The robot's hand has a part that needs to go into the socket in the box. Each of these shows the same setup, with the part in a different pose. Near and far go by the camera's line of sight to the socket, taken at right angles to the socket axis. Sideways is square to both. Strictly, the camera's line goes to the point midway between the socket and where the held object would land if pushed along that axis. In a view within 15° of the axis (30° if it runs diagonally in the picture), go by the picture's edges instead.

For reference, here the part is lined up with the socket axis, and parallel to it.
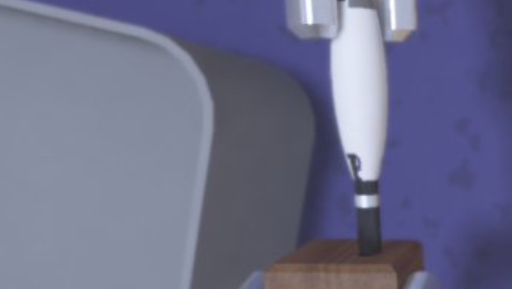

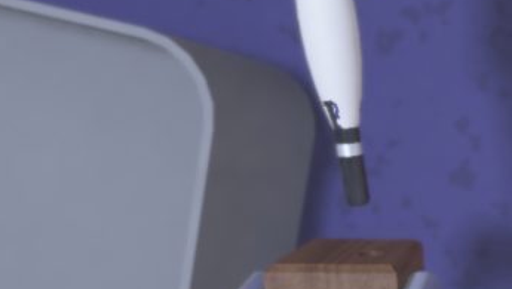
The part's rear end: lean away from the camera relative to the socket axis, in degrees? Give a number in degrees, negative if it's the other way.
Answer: -1
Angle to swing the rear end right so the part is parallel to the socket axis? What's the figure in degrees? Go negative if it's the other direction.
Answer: +5
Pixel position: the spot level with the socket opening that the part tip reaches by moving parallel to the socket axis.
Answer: (362, 255)
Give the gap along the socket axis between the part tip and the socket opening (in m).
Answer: 0.010

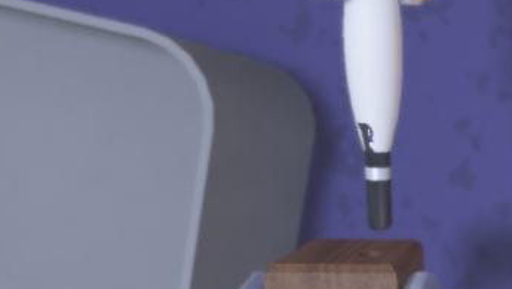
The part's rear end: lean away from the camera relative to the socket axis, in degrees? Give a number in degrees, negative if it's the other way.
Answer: -3
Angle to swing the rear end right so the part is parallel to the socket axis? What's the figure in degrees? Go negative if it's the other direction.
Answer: -1
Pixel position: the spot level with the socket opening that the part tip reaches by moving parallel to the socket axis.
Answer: (381, 260)
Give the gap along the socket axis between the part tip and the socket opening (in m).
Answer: 0.006

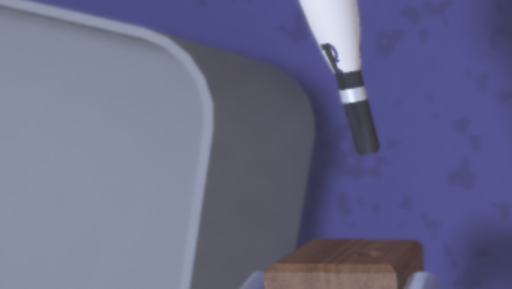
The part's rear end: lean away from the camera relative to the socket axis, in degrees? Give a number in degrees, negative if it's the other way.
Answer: -3
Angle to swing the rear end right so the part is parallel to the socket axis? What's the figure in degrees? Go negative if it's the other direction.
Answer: +11
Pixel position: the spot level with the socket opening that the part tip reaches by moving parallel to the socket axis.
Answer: (375, 259)
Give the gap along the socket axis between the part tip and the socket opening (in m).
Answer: 0.020

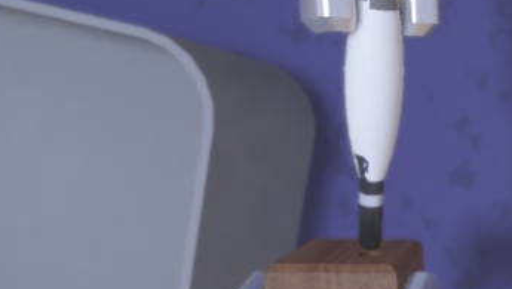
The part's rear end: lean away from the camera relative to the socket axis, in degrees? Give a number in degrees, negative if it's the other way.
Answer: -15
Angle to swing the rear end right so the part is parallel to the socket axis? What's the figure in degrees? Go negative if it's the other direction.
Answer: -4
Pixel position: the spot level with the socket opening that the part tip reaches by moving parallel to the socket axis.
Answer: (370, 253)
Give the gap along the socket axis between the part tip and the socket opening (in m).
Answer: 0.002

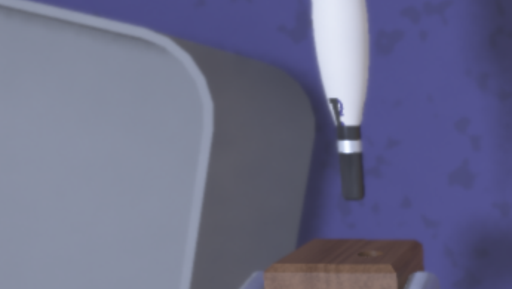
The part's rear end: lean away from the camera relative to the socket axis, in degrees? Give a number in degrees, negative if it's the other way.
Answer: 0
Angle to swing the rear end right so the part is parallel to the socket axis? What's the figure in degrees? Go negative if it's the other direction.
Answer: 0
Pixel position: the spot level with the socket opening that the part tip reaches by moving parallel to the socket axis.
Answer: (357, 248)
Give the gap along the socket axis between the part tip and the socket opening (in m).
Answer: 0.010

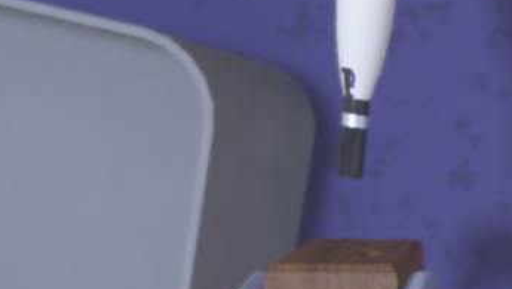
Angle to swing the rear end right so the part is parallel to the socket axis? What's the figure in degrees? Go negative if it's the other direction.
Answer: -9
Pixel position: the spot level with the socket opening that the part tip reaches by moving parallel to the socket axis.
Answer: (355, 256)
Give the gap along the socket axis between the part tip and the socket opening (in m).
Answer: 0.015

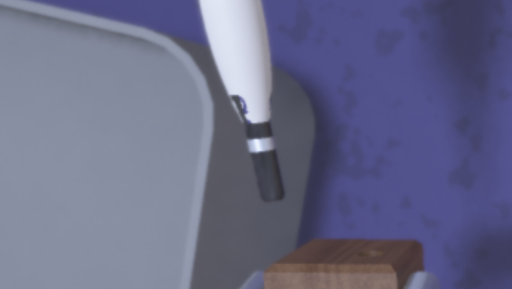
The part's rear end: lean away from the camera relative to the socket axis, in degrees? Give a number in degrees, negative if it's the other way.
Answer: -2
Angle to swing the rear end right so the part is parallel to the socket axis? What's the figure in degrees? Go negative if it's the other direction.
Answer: +6
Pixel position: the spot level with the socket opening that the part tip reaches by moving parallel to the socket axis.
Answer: (279, 255)
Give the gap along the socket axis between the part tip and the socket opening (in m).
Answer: 0.011
